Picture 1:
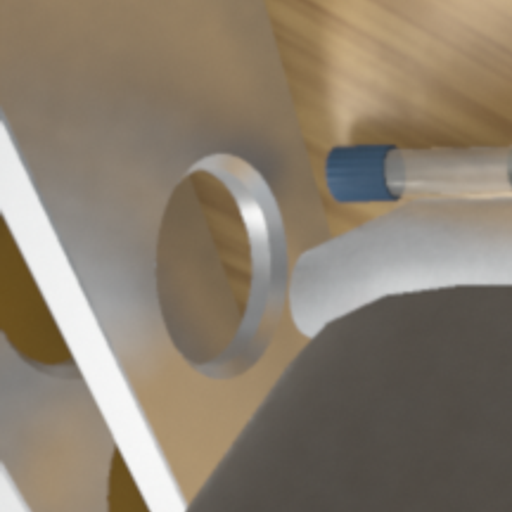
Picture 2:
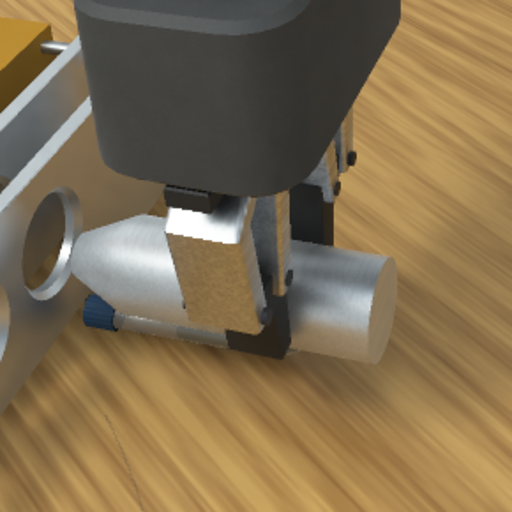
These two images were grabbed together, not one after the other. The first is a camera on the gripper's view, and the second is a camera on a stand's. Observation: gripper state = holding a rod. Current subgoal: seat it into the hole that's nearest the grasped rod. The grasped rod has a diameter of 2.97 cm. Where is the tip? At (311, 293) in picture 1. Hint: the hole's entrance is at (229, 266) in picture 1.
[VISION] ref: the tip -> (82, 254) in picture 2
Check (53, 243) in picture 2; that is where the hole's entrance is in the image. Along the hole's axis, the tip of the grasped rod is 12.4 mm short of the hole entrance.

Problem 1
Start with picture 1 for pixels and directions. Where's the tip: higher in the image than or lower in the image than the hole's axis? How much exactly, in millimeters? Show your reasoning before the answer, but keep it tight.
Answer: Tip at (311, 293), hole at (229, 266)
Gap along the axis ≈ 12.4 mm
Pushed straight in, it lands at (233, 293)
Its miss has a component of 26.4 px toward the bottom of the picture
Scale that way ≈ 6.36 px/mm
Offset = 26.4 / 6.36 = 4.2 mm
Answer: 4.2 mm lower

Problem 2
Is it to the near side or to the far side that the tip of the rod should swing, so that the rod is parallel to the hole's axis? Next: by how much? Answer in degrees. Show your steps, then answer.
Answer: If it were straight, the rod would be seen about 64° from end-on
It's seen about 63° from end-on
Its rear end leans 64 - 63 = 1° to the near side, so its tip points to the far side
Answer: 1 degree to the near side
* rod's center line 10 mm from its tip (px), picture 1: (374, 292)
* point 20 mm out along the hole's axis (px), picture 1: (357, 266)
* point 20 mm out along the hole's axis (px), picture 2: (111, 254)
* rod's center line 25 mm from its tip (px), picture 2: (156, 268)
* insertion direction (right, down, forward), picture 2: [-0.95, -0.10, 0.31]
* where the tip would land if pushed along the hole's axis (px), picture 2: (46, 247)

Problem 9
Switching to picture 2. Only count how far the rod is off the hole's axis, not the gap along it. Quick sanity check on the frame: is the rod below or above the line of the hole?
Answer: Below

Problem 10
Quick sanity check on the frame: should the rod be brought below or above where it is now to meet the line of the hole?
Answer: Above
